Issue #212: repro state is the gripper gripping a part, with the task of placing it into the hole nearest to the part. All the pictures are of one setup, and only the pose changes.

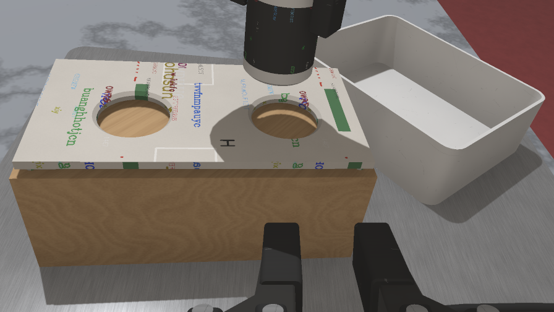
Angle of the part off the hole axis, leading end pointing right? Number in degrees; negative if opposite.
+1
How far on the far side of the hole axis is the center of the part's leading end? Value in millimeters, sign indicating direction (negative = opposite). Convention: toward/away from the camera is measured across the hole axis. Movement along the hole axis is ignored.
+4
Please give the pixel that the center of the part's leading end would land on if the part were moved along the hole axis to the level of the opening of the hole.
(272, 109)
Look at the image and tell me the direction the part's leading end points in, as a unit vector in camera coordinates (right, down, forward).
[-0.10, 0.77, 0.62]

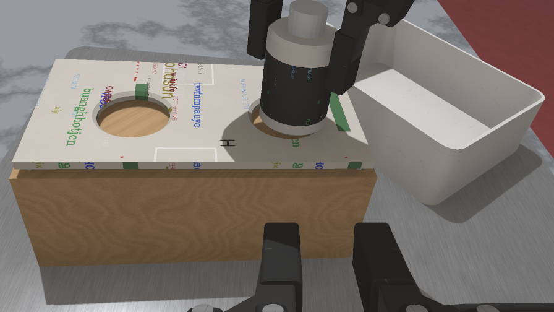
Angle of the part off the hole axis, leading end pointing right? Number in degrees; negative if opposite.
0
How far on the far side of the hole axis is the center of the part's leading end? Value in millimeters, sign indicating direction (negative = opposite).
-2
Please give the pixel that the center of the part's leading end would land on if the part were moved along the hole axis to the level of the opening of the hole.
(291, 118)
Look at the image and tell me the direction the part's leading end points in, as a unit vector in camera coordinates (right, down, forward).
[-0.11, 0.77, 0.63]

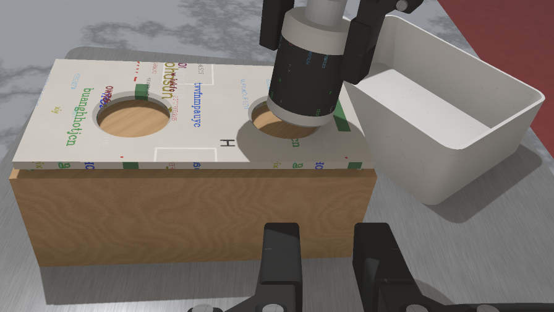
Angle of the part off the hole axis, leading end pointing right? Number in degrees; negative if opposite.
-4
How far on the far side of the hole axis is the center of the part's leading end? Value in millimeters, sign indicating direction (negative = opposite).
-3
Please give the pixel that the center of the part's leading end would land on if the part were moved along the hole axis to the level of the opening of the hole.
(297, 120)
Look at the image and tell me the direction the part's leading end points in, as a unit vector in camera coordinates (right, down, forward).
[-0.20, 0.81, 0.55]

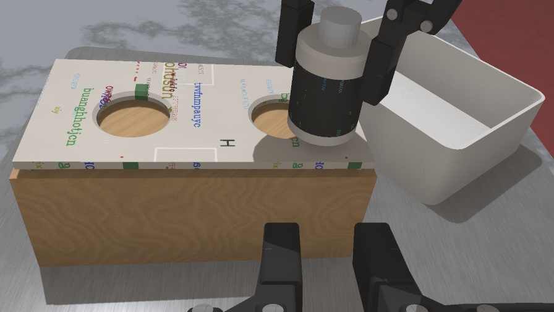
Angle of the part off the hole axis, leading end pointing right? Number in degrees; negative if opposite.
+1
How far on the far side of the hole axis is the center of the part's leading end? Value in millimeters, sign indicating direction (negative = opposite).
-10
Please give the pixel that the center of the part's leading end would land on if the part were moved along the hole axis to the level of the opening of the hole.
(319, 132)
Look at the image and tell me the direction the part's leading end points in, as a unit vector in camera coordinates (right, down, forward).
[-0.08, 0.74, 0.67]

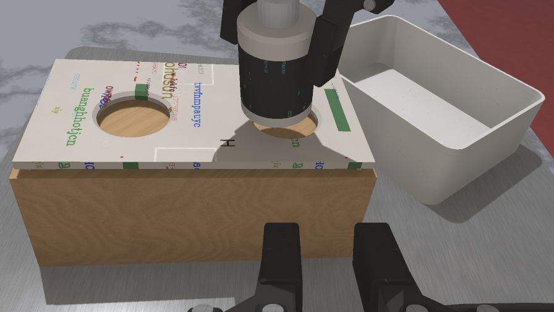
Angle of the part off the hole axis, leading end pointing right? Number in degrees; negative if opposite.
+5
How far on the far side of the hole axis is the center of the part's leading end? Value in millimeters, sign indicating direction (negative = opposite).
-12
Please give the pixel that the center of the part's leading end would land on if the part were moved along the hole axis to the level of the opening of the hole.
(273, 126)
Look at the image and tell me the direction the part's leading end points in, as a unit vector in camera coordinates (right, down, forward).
[-0.01, 0.68, 0.73]

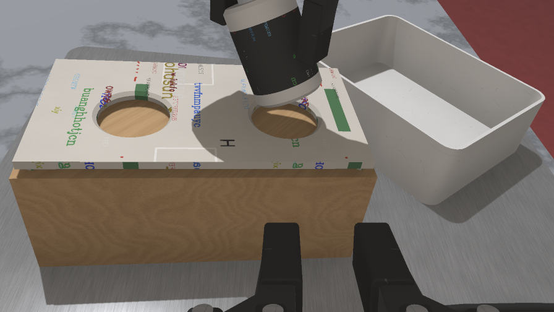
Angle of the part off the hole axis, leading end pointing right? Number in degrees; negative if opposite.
+27
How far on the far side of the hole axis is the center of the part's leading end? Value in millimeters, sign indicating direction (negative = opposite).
-2
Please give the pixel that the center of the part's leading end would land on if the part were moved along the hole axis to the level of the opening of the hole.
(286, 117)
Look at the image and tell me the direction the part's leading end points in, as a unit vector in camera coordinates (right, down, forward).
[0.34, 0.87, 0.36]

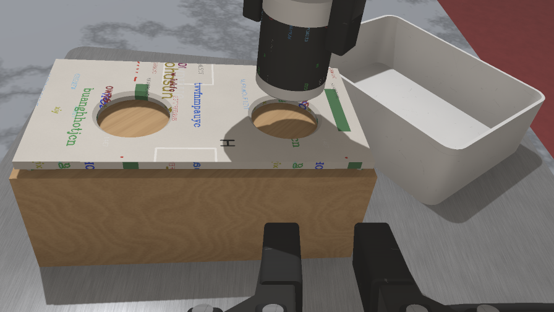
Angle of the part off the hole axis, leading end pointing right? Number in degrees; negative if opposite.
0
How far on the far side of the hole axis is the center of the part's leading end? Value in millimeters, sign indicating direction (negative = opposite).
0
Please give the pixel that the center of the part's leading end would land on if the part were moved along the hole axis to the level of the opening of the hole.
(285, 115)
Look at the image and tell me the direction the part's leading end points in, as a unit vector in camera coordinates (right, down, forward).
[-0.11, 0.75, 0.65]
